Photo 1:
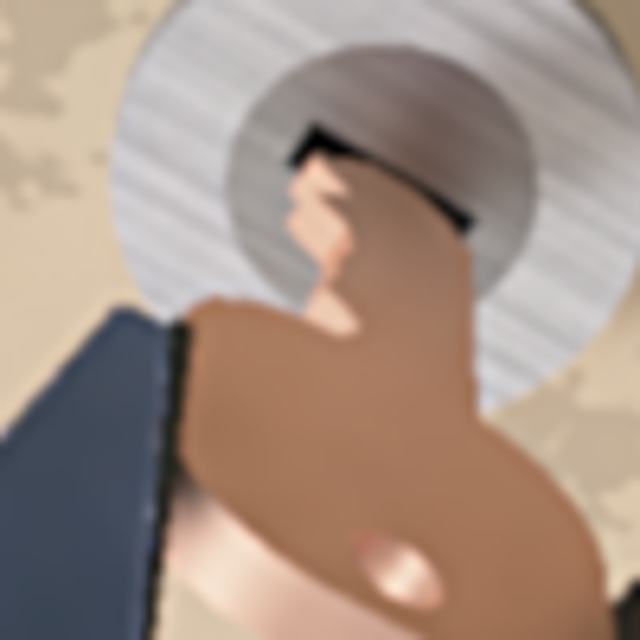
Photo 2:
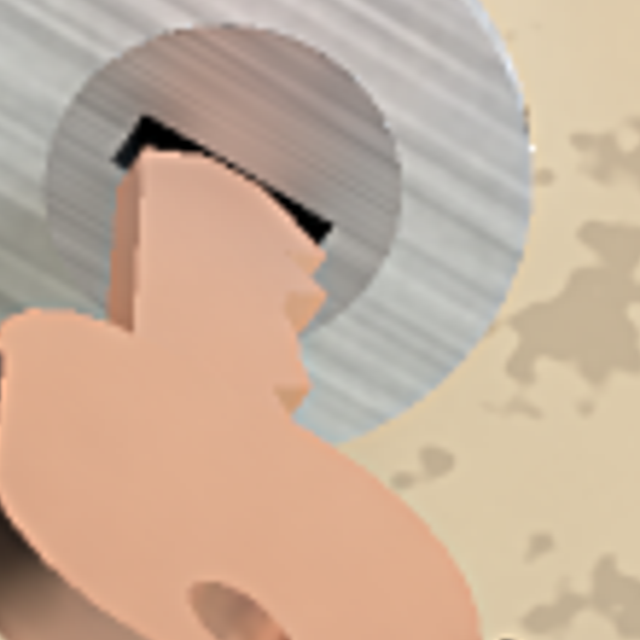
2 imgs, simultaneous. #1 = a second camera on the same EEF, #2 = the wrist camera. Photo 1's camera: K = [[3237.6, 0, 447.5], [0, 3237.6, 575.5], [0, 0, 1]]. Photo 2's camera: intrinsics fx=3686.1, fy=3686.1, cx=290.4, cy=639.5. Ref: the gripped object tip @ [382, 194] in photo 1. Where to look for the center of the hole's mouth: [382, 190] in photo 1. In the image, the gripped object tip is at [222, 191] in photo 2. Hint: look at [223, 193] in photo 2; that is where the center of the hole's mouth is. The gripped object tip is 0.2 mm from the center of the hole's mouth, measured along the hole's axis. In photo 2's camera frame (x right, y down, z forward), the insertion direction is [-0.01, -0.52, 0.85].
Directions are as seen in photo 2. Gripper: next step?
It's lined up and straight, so slide it straight in.
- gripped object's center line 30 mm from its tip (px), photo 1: [376, 516]
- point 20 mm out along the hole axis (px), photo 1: [378, 392]
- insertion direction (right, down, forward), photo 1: [-0.01, -0.52, 0.86]
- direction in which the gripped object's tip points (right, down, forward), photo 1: [-0.01, -0.52, 0.86]
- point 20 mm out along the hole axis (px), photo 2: [219, 423]
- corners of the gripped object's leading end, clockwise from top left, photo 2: [209, 156], [263, 188], [236, 227], [182, 195]
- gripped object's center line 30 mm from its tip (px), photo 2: [216, 562]
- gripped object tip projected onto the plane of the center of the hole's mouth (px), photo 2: [222, 190]
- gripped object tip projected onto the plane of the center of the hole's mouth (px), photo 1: [382, 193]
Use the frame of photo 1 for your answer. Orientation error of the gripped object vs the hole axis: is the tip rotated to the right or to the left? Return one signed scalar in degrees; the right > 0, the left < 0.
0
